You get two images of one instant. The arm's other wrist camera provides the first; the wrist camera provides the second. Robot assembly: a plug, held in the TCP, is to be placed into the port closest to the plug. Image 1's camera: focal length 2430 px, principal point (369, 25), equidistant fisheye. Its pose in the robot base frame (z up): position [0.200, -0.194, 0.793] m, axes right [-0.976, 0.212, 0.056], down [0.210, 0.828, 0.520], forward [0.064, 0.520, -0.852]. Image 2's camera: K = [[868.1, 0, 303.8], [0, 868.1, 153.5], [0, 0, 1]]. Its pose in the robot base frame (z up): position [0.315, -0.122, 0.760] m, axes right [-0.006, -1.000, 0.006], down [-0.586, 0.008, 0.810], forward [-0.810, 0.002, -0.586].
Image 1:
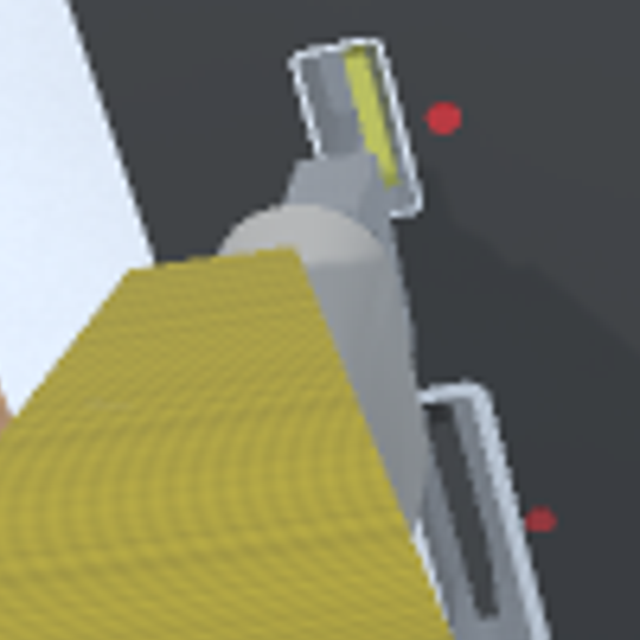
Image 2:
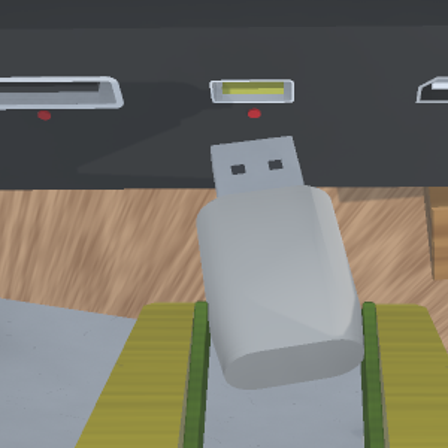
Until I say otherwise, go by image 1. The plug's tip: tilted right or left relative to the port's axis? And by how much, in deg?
Right, 10 degrees
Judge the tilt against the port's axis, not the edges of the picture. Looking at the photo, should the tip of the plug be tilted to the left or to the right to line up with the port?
To the left.
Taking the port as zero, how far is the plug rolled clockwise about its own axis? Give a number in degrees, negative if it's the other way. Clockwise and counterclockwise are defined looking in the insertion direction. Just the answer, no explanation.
2
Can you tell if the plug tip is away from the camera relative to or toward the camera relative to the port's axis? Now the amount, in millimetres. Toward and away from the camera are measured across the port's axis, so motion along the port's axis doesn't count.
Toward, 0.2 mm
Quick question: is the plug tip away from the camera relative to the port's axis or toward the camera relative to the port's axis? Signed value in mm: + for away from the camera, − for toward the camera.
-0.2
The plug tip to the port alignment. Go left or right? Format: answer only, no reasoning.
Right
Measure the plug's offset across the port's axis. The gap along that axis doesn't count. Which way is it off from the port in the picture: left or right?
Left
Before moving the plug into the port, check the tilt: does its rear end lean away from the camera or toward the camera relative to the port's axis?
Toward
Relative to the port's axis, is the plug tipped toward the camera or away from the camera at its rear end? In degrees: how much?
Toward, 9 degrees
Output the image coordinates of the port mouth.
(357, 134)
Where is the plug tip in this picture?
(357, 251)
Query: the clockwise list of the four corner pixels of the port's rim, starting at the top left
(295, 57), (375, 40), (418, 207), (341, 223)
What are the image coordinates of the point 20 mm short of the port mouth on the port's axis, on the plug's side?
(377, 345)
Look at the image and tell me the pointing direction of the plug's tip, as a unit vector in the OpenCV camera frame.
[0.13, -0.39, 0.91]
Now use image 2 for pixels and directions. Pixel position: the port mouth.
(252, 91)
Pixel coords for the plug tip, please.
(251, 150)
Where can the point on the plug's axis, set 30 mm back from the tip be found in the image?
(286, 319)
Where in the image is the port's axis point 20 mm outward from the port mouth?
(248, 199)
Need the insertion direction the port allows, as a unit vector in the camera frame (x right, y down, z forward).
[-0.01, -0.81, 0.59]
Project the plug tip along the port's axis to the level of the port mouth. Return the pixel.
(254, 88)
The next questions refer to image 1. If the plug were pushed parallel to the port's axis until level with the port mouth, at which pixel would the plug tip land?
(346, 132)
